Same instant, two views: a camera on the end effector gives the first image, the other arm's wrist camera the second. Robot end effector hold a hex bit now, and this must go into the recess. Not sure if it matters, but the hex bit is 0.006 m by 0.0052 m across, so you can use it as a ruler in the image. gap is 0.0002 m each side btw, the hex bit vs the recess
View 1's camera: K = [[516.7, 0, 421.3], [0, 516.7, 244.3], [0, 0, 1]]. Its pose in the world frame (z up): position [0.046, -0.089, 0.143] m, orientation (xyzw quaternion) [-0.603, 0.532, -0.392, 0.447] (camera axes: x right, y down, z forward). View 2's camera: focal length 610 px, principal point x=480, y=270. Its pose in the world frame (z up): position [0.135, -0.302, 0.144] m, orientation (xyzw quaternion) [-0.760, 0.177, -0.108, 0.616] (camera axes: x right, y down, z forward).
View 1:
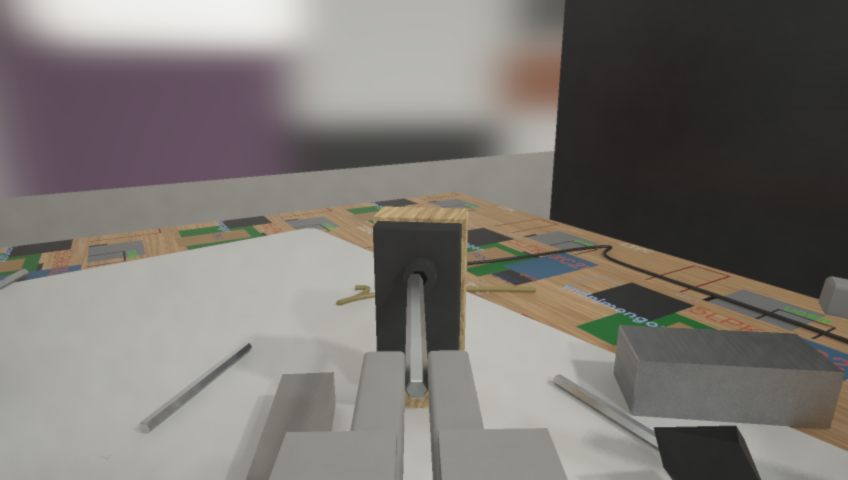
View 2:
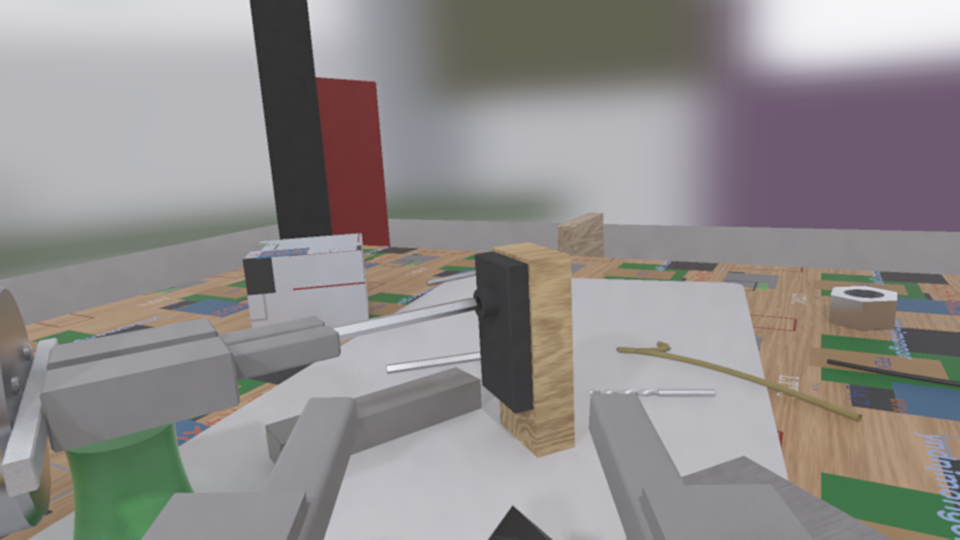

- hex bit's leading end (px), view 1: x=415, y=279
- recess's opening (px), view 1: x=419, y=278
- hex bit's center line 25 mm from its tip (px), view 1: x=415, y=305
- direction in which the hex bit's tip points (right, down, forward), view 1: [-0.02, -0.29, 0.96]
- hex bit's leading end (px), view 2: x=473, y=303
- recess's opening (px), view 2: x=478, y=304
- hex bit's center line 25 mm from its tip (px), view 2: x=423, y=314
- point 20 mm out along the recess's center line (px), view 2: x=435, y=311
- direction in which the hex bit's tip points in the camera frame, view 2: [0.85, -0.16, 0.51]
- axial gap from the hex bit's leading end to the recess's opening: 1.7 mm
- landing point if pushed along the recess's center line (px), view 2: x=477, y=303
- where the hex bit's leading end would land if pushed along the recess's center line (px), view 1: x=415, y=278
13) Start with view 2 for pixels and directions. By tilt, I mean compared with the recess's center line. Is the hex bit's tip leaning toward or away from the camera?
It's leaning away from the camera.
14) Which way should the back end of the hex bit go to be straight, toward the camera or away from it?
Away from the camera, by 8°.
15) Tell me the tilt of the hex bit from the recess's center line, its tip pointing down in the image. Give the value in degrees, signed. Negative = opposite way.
-2
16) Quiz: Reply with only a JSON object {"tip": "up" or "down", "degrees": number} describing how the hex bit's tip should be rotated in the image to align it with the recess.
{"tip": "down", "degrees": 2}
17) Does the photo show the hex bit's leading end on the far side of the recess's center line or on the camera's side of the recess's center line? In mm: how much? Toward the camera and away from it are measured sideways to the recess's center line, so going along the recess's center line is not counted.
1.2 mm to the far side
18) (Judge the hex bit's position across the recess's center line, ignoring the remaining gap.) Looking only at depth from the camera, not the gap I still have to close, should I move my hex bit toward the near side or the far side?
Toward the near side.
